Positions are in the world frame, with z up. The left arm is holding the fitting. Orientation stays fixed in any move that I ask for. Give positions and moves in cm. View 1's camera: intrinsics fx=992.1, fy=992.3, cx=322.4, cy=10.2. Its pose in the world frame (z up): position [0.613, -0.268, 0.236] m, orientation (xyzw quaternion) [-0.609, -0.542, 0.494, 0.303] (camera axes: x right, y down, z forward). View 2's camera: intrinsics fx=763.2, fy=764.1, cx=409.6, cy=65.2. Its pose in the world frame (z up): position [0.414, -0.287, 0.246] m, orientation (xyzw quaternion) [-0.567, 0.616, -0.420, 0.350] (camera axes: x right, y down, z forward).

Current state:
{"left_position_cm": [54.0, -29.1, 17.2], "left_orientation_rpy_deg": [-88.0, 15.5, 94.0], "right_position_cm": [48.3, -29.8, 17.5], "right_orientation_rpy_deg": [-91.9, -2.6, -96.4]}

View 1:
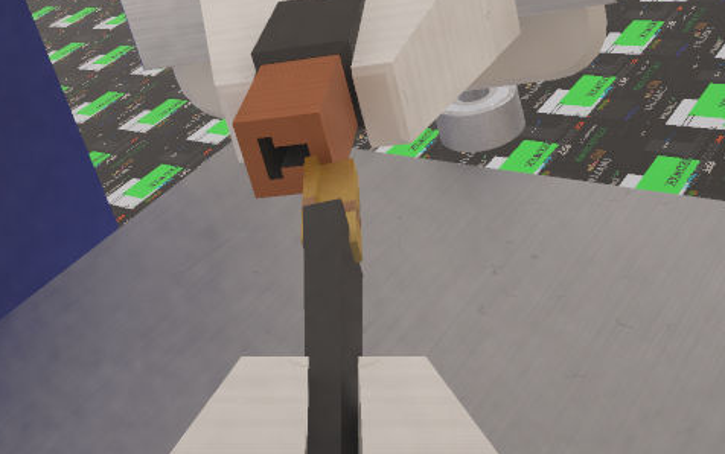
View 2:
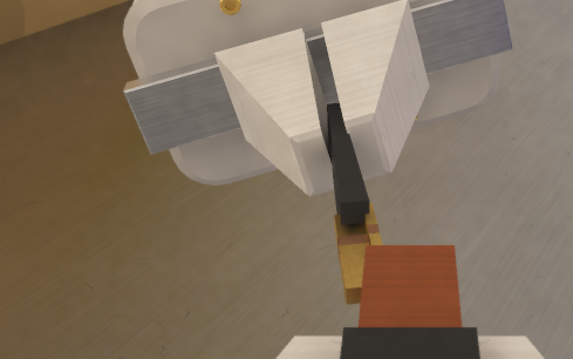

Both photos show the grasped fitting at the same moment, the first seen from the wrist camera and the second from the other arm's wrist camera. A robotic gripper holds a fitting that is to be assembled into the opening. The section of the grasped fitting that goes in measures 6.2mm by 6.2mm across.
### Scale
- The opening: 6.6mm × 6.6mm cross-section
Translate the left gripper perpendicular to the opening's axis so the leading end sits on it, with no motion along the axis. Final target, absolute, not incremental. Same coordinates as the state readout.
[53.9, -29.7, 17.5]
